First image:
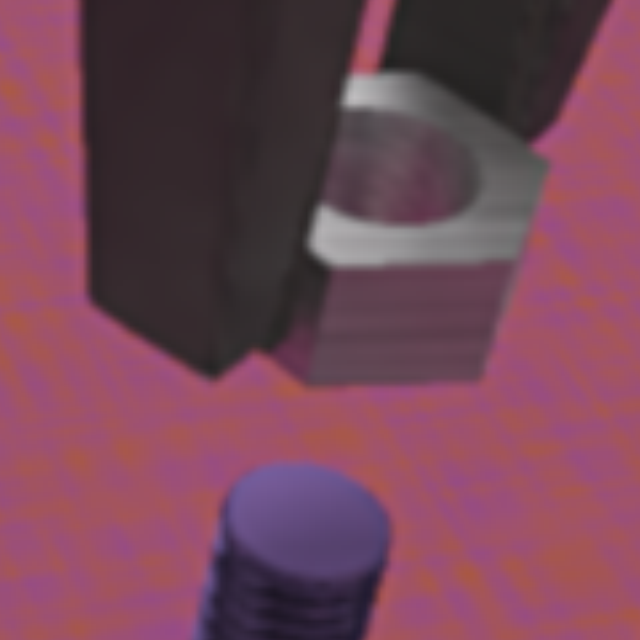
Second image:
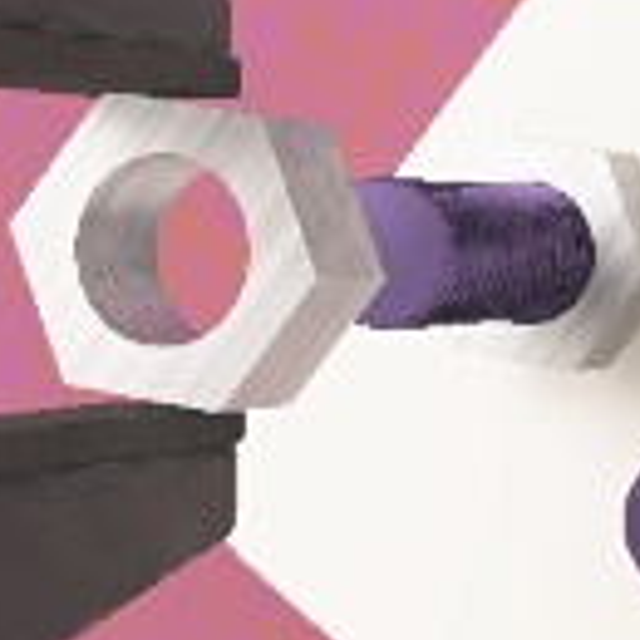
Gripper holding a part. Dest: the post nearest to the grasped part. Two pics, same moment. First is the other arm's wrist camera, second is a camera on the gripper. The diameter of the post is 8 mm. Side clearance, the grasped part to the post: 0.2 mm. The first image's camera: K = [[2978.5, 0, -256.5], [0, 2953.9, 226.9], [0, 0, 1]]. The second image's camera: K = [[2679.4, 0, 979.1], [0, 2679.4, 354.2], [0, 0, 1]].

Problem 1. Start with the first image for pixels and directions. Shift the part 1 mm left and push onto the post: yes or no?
No. That move goes the wrong way. Move the part 1 mm right. Then guide it straight on.
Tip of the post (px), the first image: (308, 517)
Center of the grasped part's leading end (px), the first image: (350, 292)
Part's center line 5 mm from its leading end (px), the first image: (371, 199)
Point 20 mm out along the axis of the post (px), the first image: (395, 176)
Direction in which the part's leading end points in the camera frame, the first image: [-0.05, 0.79, 0.61]
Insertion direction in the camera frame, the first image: [-0.06, 0.77, 0.64]
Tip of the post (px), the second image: (379, 253)
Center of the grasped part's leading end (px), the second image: (240, 253)
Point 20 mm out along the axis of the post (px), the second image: (180, 255)
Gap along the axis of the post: 13 mm
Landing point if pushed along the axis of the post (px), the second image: (365, 252)
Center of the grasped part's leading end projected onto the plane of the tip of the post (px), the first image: (295, 508)
